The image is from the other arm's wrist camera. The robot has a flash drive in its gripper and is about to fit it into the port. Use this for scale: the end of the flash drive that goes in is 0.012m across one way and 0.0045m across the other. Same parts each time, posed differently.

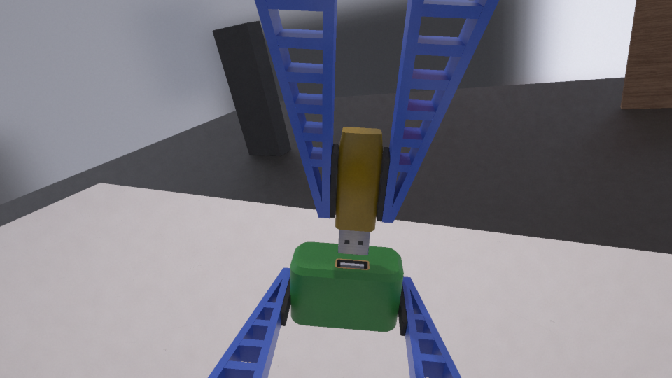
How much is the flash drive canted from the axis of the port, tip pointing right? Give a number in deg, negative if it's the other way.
0
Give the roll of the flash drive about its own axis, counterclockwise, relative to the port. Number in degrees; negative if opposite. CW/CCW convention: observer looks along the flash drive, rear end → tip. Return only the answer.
0
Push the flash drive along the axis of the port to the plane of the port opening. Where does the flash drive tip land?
(352,264)

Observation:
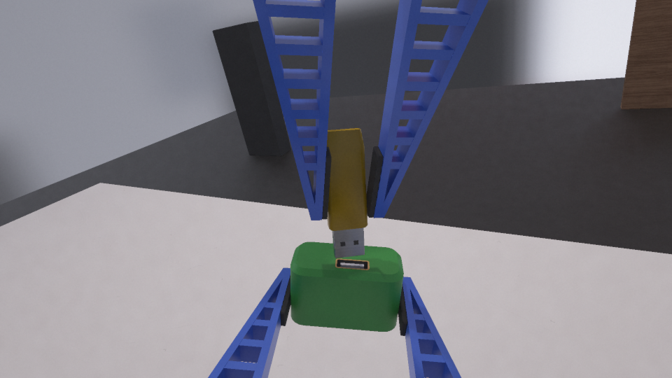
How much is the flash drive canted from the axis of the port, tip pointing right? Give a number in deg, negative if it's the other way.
+7
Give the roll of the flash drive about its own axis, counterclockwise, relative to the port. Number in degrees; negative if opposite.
+12
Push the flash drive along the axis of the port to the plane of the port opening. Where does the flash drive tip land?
(348,263)

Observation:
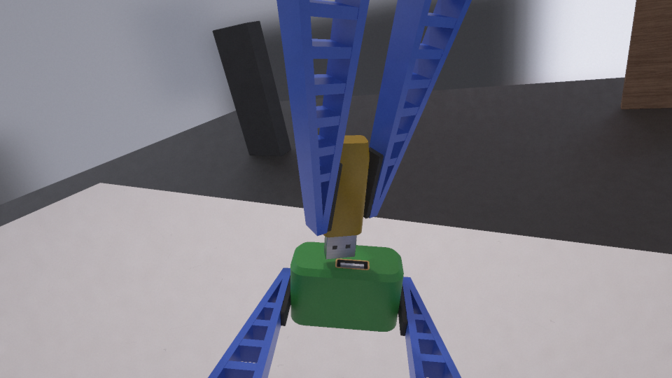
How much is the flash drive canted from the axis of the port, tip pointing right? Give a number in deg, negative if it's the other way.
-1
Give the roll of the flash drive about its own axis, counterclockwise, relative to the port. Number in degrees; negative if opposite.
+16
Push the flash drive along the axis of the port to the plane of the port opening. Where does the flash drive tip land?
(339,262)

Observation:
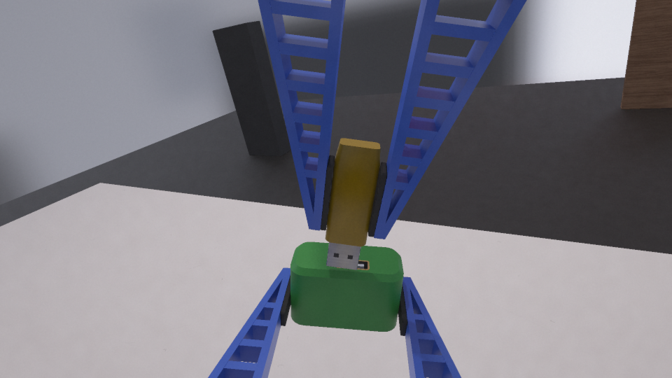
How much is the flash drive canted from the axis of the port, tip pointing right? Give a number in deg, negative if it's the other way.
-4
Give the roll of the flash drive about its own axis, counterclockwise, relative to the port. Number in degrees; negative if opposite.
0
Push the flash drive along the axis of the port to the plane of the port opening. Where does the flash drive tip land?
(341,271)

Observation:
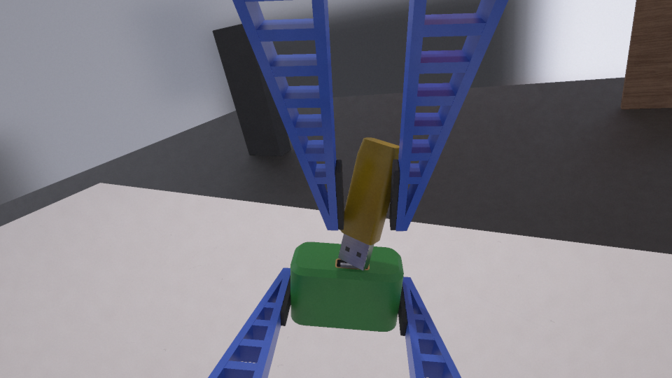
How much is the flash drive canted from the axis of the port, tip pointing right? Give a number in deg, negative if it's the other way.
-9
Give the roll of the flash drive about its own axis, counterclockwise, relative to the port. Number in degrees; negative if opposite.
-30
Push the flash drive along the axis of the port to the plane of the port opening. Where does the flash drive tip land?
(352,266)

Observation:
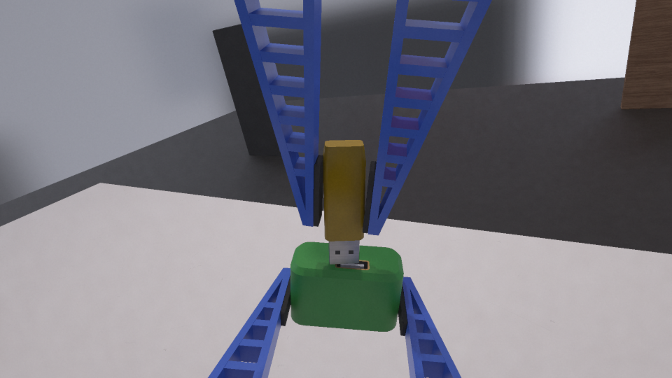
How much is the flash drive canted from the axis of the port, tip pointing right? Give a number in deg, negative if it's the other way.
+3
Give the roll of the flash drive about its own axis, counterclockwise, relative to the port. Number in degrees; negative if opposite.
+7
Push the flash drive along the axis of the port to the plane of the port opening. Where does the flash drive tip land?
(343,263)

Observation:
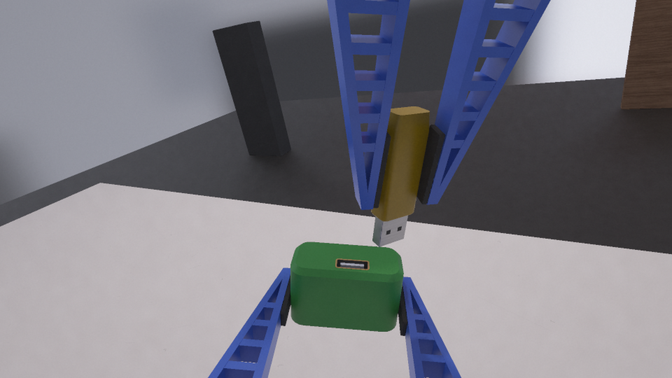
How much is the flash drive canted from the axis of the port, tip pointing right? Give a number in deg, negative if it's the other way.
-2
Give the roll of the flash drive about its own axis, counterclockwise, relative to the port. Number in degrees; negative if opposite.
+36
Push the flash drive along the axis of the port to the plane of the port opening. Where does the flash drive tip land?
(384,272)

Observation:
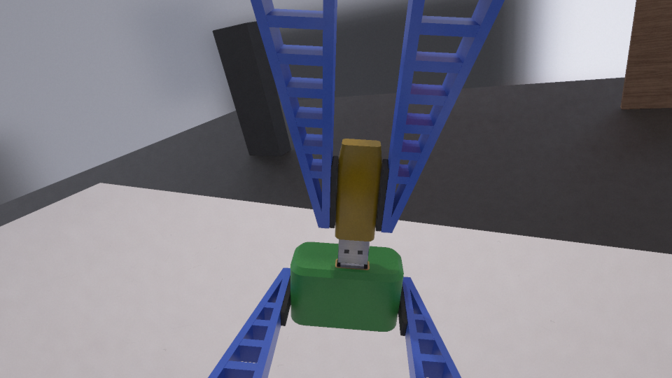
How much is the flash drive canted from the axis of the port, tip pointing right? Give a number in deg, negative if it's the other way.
0
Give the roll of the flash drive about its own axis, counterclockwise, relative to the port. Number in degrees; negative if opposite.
0
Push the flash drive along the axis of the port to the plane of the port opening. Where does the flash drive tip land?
(352,264)
